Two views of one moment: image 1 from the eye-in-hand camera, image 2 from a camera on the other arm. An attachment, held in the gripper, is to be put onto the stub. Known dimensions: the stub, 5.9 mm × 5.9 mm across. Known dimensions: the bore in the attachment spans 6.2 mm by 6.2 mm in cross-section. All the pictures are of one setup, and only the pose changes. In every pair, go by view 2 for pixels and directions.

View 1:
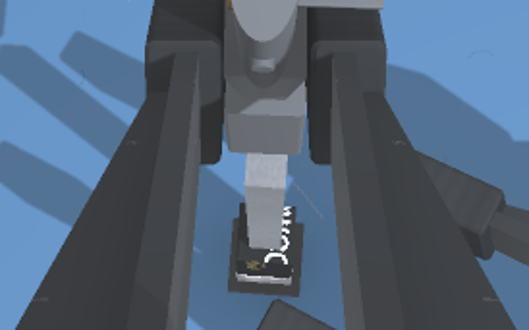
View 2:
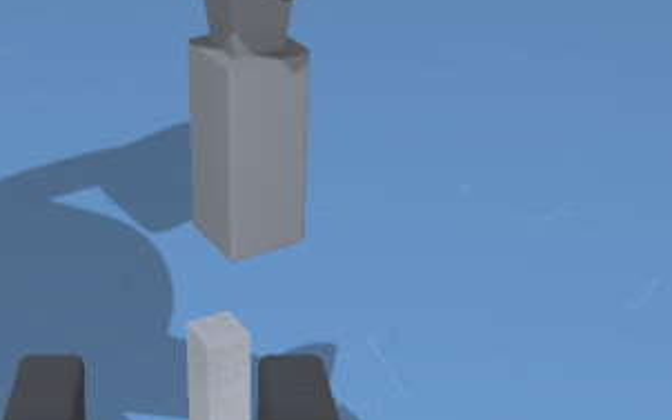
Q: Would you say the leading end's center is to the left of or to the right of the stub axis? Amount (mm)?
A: Right, 3.7 mm

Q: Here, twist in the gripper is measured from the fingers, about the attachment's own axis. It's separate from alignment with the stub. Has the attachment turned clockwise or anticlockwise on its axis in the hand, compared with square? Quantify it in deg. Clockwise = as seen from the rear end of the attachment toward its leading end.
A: Clockwise, 2 degrees

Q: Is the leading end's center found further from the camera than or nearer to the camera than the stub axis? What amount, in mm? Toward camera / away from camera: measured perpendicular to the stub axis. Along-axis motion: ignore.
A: Further, 2.4 mm
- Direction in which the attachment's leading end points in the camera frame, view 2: [0.04, 0.80, 0.59]

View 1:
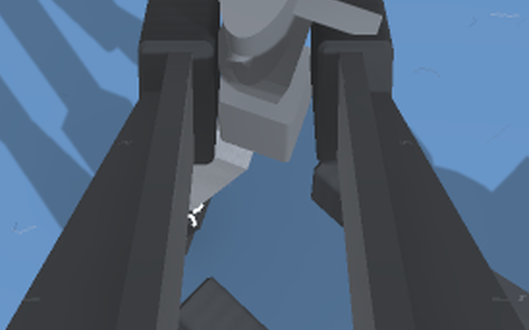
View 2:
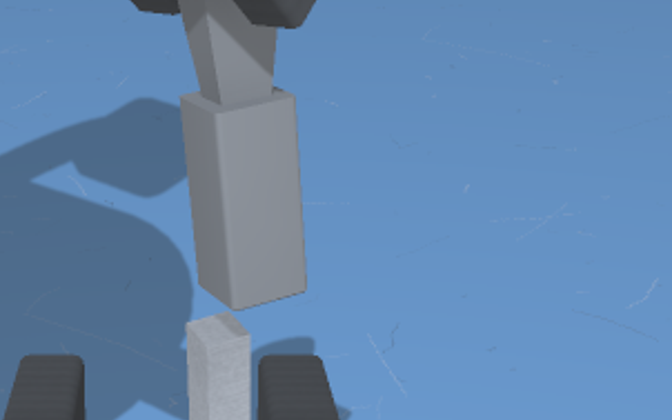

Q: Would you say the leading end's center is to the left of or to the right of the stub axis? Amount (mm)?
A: Right, 4.2 mm

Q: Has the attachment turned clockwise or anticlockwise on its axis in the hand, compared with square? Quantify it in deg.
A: Clockwise, 19 degrees

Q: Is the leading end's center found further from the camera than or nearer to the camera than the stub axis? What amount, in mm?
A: Nearer, 0.5 mm
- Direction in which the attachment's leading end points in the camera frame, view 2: [0.10, 0.89, 0.45]

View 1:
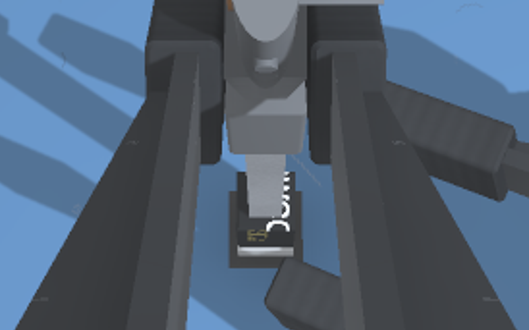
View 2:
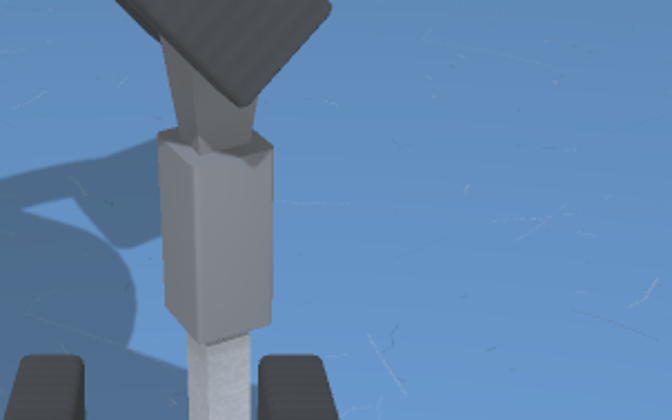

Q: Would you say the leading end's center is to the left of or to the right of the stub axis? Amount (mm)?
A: 0.0 mm

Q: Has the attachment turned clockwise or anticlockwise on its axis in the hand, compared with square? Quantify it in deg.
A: 0 degrees

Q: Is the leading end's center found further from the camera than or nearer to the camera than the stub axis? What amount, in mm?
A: 0.0 mm
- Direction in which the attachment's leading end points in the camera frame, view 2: [0.04, 0.80, 0.59]
